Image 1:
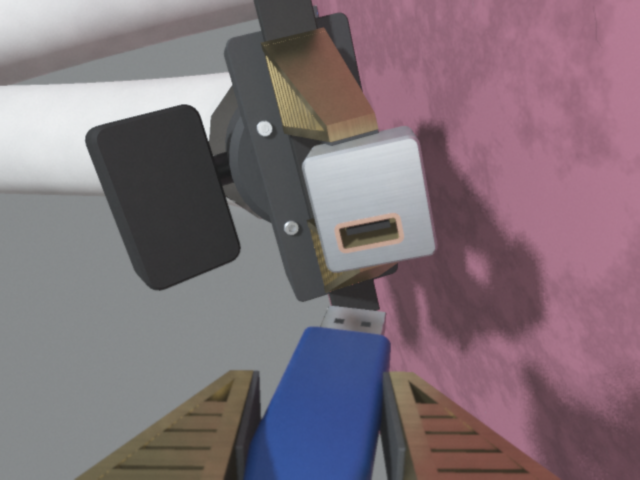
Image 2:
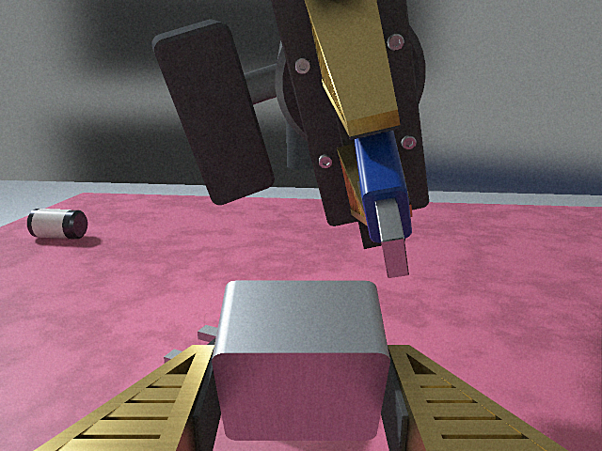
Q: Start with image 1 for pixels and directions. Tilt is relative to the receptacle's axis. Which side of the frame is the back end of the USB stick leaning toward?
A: Left
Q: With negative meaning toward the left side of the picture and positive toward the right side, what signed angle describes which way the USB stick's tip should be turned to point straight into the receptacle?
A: -8°
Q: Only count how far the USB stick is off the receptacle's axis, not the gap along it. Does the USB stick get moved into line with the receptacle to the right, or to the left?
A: right
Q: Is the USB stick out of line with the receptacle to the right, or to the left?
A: left
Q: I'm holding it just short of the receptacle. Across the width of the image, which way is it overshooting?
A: To the left.
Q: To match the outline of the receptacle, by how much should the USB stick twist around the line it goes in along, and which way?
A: Anticlockwise, 14°.
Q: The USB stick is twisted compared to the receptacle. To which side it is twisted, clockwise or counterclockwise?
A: Clockwise
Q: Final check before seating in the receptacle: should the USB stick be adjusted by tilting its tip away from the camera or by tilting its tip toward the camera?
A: It should be adjusted by tilting its tip 2° away from the camera.
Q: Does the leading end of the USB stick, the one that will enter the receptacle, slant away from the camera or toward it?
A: toward
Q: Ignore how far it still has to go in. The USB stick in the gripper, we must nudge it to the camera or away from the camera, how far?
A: To the camera, 14.6 mm.
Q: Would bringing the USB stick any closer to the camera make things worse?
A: No
